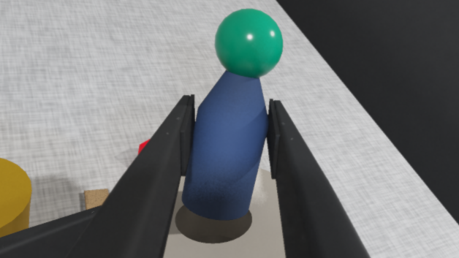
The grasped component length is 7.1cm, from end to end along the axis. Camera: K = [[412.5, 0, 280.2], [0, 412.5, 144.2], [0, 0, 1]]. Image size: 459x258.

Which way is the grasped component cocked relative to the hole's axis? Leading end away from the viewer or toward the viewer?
Toward
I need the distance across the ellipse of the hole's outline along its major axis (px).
77 px
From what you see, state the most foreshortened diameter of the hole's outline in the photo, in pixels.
48 px
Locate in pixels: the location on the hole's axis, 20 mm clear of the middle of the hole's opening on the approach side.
(215, 171)
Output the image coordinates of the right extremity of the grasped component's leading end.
(247, 208)
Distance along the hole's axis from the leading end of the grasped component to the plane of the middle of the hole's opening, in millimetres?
2.7 mm
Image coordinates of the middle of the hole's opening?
(214, 217)
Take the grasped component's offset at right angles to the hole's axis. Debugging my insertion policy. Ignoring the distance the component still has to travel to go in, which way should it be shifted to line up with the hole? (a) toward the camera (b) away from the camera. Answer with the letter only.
a
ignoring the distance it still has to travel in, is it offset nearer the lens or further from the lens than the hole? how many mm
further from the lens, 5.1 mm
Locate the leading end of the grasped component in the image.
(215, 203)
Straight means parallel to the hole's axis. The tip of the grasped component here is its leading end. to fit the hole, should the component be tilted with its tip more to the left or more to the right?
right
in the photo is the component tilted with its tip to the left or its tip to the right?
left
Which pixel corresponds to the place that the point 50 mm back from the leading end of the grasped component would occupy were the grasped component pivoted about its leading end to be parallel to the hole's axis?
(218, 74)
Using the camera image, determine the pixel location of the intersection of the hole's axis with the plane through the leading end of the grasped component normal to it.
(214, 211)
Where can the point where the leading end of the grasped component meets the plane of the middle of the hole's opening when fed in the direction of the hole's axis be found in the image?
(215, 209)
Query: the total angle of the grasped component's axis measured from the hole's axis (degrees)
12°
